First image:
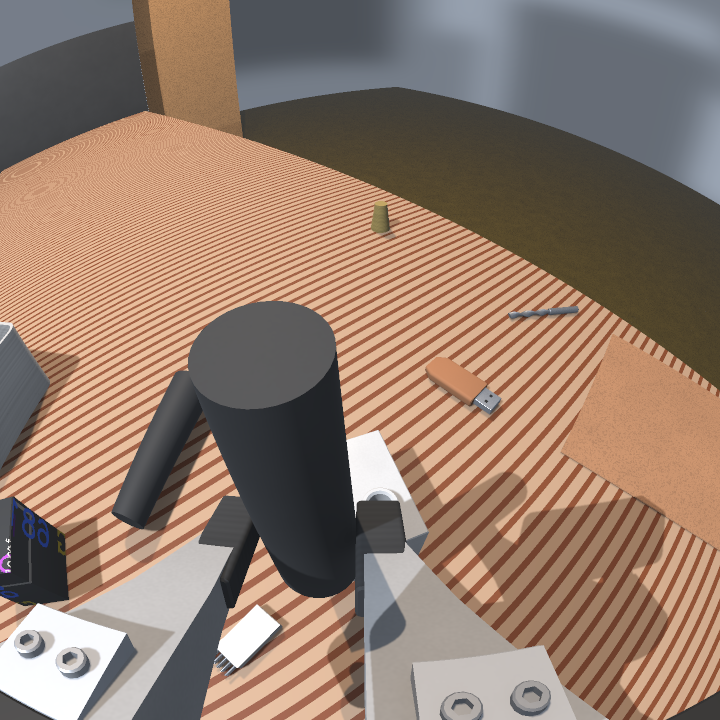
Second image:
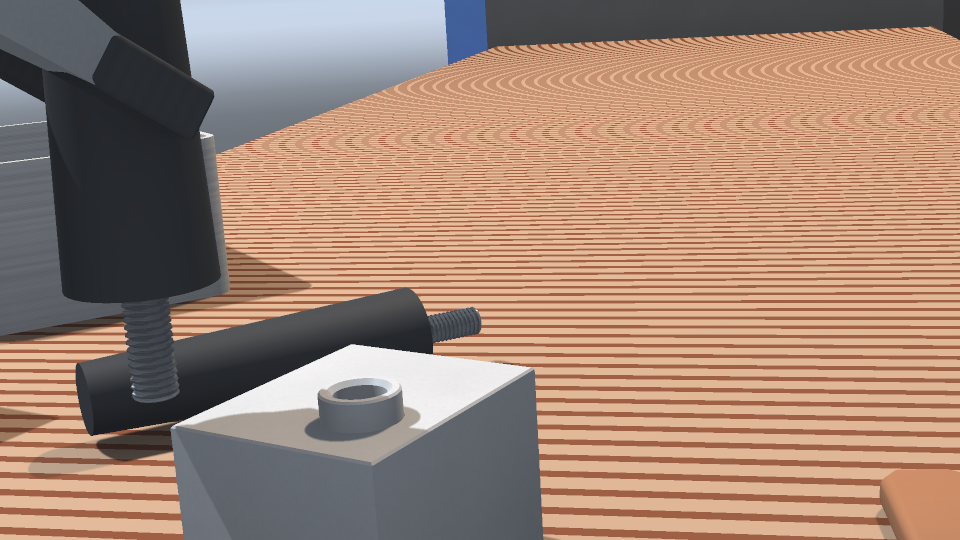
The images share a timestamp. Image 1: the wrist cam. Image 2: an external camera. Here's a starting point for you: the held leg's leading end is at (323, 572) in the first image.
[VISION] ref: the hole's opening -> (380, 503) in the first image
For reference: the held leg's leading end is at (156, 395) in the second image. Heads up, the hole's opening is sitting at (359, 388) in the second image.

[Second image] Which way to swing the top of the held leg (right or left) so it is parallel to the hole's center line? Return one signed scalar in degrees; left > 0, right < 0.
0
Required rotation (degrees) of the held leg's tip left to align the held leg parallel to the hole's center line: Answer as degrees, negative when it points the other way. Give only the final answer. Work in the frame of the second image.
0
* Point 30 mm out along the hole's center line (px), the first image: (384, 466)
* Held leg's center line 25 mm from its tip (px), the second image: (139, 250)
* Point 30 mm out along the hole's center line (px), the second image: (344, 214)
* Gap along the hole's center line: 1.1 mm
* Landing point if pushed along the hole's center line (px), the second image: (157, 401)
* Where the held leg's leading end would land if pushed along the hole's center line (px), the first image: (323, 573)
